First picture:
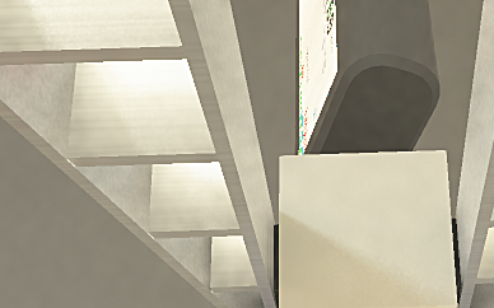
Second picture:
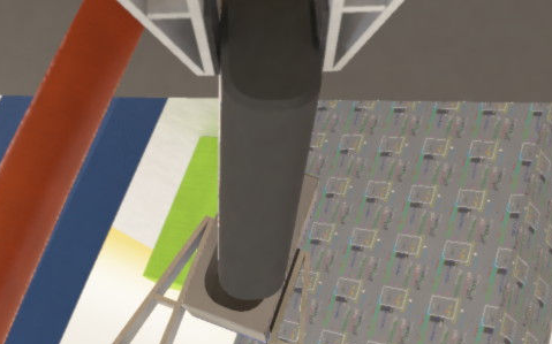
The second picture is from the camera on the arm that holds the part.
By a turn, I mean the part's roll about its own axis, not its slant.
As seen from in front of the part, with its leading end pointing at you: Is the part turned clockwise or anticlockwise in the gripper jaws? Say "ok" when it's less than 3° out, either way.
ok
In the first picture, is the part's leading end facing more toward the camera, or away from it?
Toward
